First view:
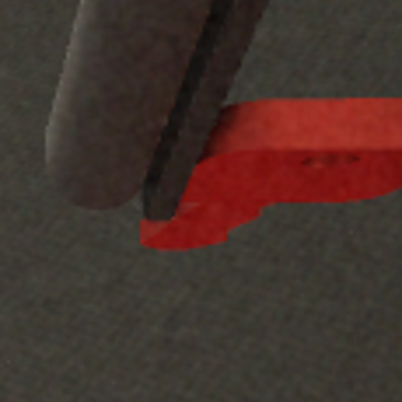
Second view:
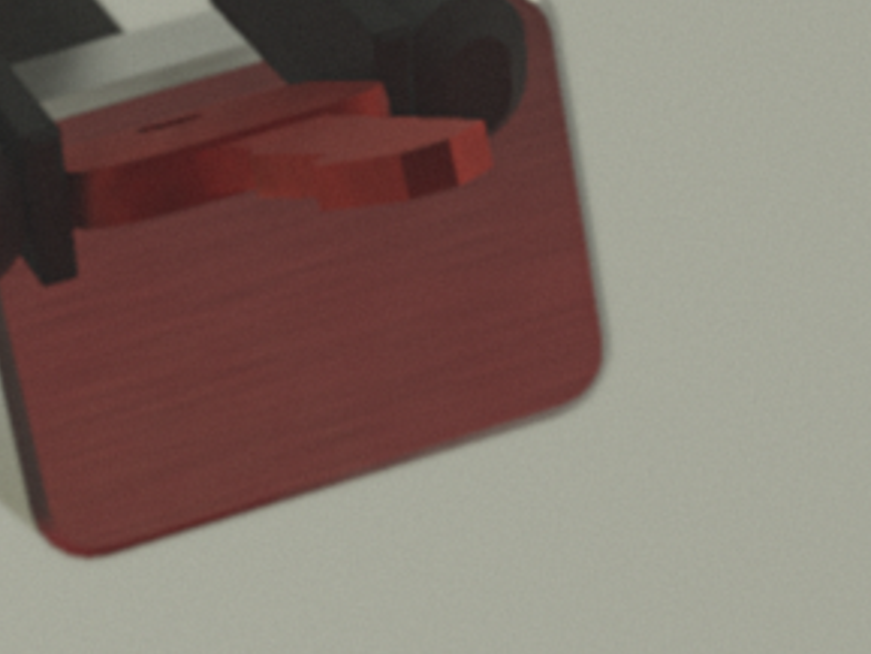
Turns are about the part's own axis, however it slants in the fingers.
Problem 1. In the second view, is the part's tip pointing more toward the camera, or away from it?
toward
